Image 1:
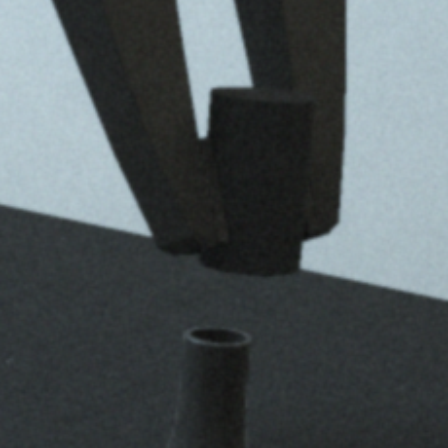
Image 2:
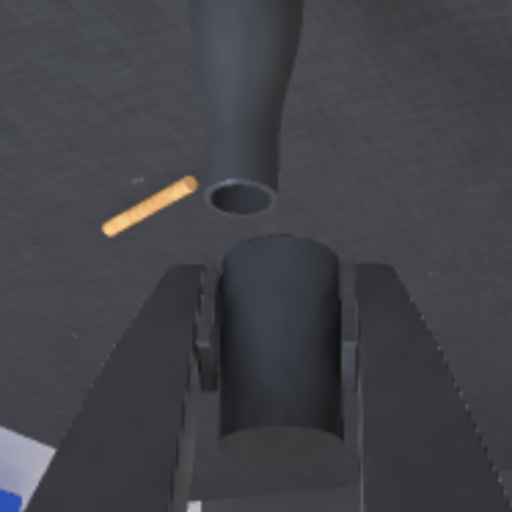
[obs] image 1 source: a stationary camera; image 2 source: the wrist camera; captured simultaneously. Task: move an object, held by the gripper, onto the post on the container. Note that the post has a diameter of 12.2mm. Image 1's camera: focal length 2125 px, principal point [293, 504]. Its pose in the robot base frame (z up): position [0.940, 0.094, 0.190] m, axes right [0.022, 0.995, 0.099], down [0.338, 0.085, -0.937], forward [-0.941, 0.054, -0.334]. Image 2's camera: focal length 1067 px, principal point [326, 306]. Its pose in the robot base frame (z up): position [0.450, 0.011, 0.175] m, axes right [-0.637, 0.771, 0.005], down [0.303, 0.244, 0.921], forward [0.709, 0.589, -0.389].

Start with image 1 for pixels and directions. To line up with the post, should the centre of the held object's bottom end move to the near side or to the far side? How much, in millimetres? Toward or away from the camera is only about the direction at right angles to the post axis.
5.5 mm to the near side

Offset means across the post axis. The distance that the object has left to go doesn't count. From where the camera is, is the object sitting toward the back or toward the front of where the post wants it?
back

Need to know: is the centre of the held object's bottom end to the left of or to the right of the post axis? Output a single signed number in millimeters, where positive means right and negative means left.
4.2

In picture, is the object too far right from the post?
Yes
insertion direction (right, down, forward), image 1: [-0.10, 0.94, 0.33]
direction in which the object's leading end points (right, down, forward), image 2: [-0.02, -0.91, 0.42]
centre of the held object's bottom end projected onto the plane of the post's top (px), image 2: [282, 195]
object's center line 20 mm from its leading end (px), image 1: [258, 152]
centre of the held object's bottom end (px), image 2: [281, 262]
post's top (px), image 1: [218, 335]
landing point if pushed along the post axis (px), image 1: [242, 329]
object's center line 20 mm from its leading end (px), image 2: [281, 381]
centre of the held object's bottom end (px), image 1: [248, 265]
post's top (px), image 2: [240, 199]
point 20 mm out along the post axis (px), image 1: [228, 224]
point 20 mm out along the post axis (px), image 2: [237, 313]

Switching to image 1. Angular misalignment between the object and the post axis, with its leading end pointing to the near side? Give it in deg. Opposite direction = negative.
2

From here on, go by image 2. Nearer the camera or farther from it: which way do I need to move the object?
Farther from it.

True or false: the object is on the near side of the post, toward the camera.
True
